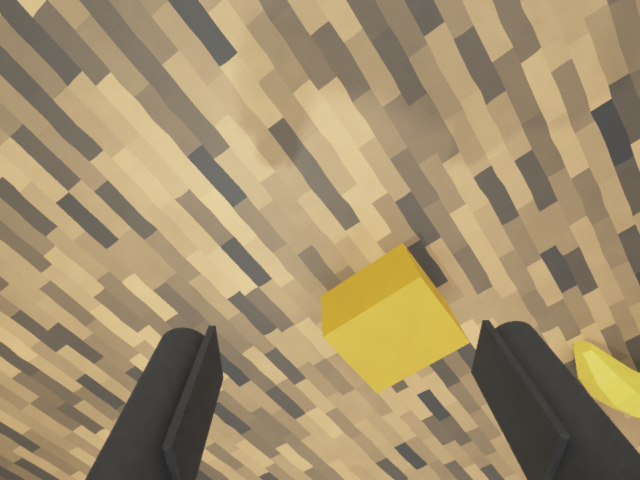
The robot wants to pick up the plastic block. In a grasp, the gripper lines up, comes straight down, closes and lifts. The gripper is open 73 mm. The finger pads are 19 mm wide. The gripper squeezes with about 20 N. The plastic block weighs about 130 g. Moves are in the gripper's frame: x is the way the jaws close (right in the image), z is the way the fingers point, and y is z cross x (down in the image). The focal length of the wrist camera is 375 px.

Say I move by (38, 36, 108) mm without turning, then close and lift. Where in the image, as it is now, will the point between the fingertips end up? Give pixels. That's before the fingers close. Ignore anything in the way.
(394, 268)

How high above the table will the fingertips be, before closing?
19 mm

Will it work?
No

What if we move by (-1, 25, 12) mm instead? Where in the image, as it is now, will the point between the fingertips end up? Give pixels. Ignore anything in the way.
(341, 382)

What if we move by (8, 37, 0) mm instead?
(369, 436)

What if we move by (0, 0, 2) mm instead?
(348, 344)

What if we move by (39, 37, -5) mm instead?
(468, 450)

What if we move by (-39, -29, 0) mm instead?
(196, 261)

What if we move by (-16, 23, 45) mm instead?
(299, 319)

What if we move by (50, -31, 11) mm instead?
(527, 231)
